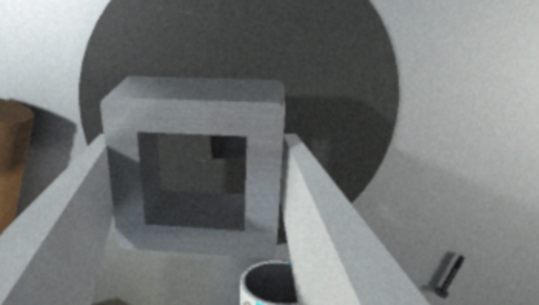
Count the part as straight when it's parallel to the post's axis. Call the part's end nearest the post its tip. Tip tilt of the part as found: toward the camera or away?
As found, the tip is tilted 6° toward the camera.
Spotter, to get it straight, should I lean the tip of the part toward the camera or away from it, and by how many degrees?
Away from the camera, 6°
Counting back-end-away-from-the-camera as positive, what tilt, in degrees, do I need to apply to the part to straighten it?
-6 degrees
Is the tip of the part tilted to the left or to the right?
The tip is tilted to the right.
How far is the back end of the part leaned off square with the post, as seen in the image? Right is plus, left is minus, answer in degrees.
-5°
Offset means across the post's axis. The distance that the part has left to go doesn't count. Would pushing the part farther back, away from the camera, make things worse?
Yes
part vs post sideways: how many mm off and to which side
10 mm, left
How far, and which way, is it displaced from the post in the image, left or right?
10 mm left
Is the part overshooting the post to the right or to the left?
left
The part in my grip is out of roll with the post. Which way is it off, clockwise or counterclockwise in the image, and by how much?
Clockwise, by 5°.
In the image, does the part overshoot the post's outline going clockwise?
Yes.
